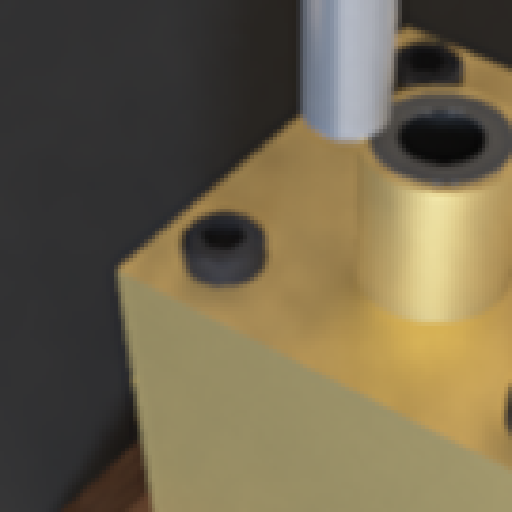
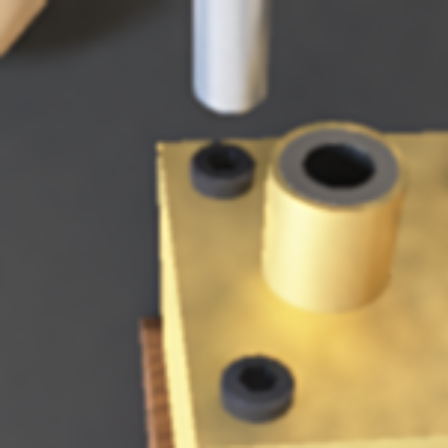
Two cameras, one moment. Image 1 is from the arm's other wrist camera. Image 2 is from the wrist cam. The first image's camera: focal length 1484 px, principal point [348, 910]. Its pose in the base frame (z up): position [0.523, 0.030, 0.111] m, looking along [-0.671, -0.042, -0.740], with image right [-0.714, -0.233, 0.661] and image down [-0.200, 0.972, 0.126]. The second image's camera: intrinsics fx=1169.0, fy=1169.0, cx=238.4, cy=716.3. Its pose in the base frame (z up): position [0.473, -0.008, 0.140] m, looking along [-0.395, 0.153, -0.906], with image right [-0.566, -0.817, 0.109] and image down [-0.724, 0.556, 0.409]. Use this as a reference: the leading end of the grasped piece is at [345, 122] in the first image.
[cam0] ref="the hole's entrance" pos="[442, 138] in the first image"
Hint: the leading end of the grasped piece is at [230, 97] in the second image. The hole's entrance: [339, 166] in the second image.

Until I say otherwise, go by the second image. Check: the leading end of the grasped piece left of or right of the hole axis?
Left

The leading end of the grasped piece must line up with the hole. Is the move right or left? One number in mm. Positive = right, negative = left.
9

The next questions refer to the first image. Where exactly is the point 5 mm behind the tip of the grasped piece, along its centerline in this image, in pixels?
[348, 41]

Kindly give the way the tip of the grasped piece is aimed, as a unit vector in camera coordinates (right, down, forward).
[-0.03, 0.46, 0.89]

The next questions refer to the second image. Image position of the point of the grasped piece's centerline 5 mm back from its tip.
[232, 34]

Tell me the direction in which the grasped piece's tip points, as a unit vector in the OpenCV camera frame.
[-0.03, 0.46, 0.89]

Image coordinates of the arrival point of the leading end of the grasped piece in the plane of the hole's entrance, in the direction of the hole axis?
[228, 158]

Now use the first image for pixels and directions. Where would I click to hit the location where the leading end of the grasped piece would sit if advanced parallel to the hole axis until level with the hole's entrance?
[345, 199]
